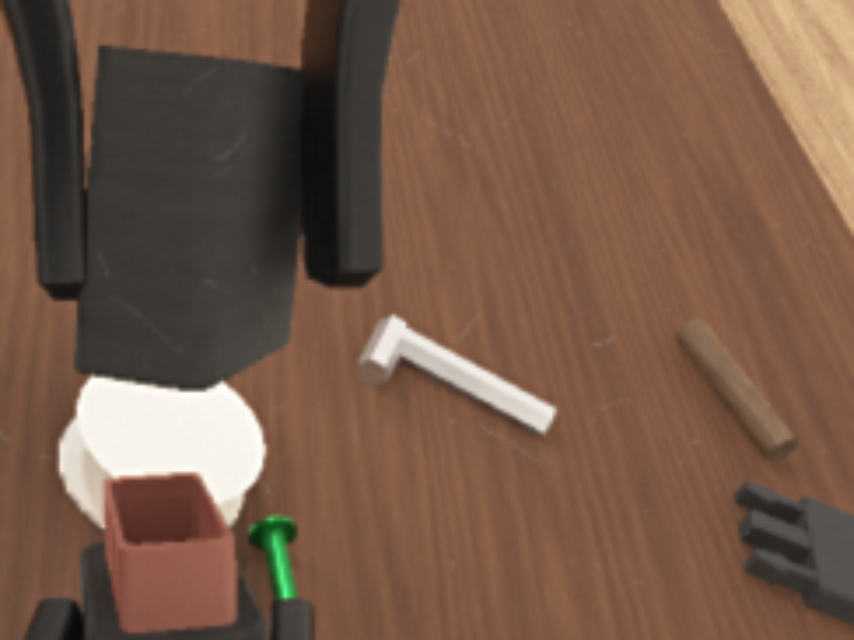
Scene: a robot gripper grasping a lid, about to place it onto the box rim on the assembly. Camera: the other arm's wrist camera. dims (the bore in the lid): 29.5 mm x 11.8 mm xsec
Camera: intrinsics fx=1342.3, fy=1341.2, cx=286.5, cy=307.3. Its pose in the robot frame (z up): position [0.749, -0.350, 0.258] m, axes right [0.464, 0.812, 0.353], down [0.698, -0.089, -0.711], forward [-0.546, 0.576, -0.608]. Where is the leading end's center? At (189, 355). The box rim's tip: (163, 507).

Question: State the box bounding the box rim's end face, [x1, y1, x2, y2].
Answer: [101, 471, 237, 551]
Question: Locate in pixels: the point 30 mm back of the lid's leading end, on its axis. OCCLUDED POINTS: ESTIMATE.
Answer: (217, 63)
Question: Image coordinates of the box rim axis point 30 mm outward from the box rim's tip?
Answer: (153, 220)
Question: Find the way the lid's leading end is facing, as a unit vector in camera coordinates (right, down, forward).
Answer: [-0.10, 0.98, 0.16]
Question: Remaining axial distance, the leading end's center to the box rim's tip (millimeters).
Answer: 15.9 mm
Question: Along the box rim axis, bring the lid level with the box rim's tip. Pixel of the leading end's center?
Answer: (194, 505)
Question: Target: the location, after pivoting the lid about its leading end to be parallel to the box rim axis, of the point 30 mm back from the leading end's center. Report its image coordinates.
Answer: (180, 62)
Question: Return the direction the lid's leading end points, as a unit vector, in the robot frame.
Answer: [0.55, -0.08, -0.83]
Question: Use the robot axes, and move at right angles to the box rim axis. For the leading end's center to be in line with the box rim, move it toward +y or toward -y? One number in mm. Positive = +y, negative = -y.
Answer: -2.9
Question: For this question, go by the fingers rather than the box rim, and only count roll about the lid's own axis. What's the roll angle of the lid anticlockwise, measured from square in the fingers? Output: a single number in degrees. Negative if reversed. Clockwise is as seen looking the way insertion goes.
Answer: -27
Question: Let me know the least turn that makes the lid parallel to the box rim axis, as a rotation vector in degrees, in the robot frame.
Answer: [3, -6, 3]
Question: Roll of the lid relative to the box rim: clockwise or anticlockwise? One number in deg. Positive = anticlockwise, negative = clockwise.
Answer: -27
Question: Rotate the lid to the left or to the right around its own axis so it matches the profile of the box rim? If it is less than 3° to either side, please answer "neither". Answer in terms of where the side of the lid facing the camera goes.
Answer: Right
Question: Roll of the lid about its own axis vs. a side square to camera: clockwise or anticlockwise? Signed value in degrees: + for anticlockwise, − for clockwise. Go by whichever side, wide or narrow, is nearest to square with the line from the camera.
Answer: -19
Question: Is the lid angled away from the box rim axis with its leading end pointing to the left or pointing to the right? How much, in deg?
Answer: Left, 7°
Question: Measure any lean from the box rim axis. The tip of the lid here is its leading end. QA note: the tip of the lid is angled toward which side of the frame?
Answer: Left
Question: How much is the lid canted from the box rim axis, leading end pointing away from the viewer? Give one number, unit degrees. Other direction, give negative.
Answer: +3
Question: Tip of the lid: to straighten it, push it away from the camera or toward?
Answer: Toward
